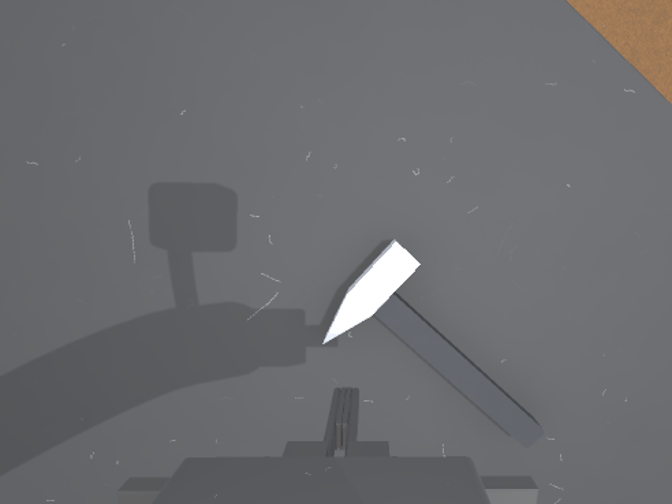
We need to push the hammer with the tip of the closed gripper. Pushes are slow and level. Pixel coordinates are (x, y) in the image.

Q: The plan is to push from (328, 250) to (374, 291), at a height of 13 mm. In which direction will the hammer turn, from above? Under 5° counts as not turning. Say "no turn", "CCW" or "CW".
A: no turn
